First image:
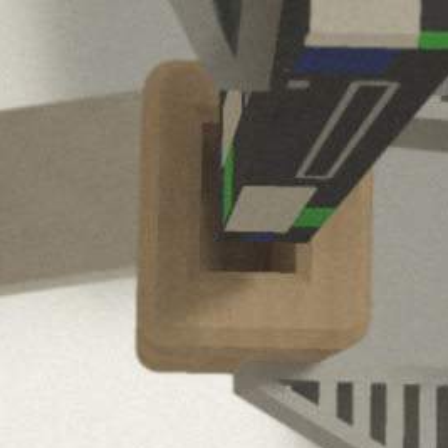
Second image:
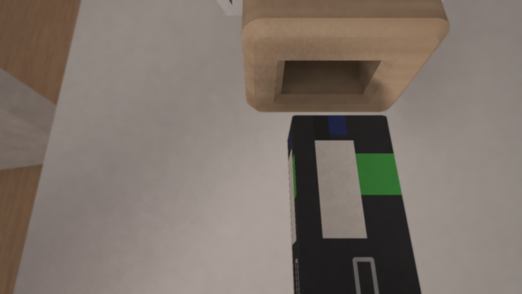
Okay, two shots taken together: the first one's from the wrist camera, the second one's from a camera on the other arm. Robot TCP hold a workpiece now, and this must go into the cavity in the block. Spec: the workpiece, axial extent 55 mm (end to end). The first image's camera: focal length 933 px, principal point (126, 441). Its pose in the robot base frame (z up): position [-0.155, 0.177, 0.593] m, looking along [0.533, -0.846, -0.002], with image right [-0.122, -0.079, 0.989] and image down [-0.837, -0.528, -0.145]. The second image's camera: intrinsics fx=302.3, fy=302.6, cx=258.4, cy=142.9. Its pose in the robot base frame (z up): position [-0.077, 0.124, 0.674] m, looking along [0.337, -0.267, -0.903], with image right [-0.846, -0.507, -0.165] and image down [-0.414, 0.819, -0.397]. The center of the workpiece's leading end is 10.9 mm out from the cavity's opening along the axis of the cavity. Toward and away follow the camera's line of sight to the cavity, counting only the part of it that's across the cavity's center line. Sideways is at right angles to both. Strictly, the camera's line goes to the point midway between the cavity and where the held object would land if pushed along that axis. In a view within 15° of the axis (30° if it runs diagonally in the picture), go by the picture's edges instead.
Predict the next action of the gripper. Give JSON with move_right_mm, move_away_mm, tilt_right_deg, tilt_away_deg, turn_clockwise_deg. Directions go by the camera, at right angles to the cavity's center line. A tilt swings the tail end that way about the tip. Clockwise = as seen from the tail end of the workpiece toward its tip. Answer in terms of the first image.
{"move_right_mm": 0.0, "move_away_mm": 0.0, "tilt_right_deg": 0, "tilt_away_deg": 0, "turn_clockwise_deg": 0}
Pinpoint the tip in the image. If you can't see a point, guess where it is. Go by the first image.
(262, 169)
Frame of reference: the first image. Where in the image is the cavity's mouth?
(250, 194)
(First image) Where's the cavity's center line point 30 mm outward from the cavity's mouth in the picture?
(290, 111)
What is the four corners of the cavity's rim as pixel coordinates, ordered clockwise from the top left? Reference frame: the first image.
(203, 117), (300, 119), (298, 270), (200, 268)
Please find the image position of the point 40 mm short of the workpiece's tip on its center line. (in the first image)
(335, 14)
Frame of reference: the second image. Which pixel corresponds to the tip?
(332, 126)
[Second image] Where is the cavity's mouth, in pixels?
(328, 84)
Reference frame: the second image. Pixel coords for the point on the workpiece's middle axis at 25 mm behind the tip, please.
(346, 249)
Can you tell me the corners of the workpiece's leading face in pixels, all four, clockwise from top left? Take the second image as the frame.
(294, 115), (381, 115), (365, 136), (290, 136)
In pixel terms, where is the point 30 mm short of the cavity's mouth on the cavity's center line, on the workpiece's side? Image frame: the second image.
(342, 216)
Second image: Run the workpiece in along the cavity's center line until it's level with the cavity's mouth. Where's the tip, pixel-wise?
(328, 84)
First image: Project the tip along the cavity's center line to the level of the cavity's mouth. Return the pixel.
(250, 194)
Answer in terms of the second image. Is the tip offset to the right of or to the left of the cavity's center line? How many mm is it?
0.0 mm
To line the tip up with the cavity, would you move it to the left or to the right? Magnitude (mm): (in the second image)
0.0 mm
